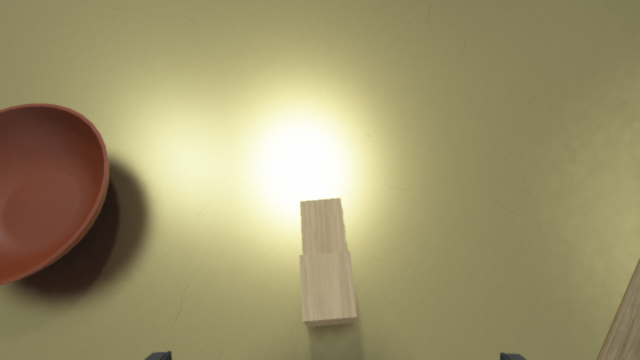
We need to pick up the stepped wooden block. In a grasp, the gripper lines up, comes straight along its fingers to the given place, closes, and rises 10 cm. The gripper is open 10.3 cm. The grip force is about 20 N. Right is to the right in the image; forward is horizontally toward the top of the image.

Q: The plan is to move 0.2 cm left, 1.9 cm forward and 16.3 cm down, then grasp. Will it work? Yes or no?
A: No

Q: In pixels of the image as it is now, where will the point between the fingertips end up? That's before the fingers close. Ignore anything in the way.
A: (330, 327)

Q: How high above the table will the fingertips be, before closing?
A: 0.8 cm

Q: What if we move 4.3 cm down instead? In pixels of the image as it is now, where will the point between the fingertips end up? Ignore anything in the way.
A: (333, 357)

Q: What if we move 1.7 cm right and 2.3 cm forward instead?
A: (382, 284)
